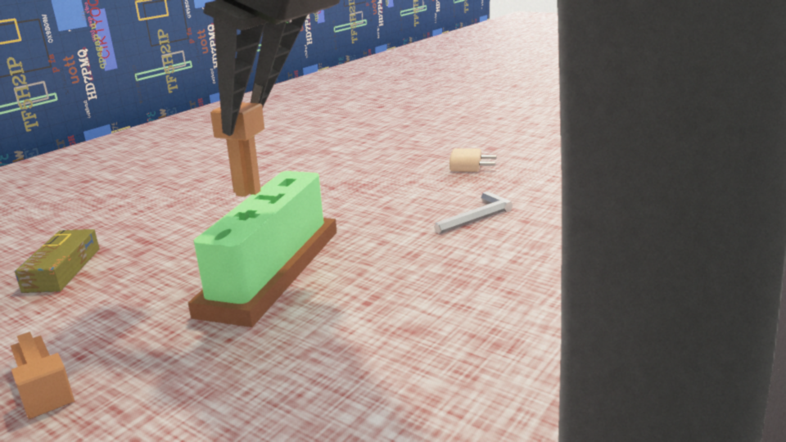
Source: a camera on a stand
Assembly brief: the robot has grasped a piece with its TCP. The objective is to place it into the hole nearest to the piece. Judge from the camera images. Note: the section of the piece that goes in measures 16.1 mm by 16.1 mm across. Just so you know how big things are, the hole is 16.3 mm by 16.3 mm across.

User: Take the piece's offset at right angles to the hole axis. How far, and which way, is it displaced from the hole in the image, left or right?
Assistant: 2.4 mm right
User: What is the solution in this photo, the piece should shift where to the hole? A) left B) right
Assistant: A
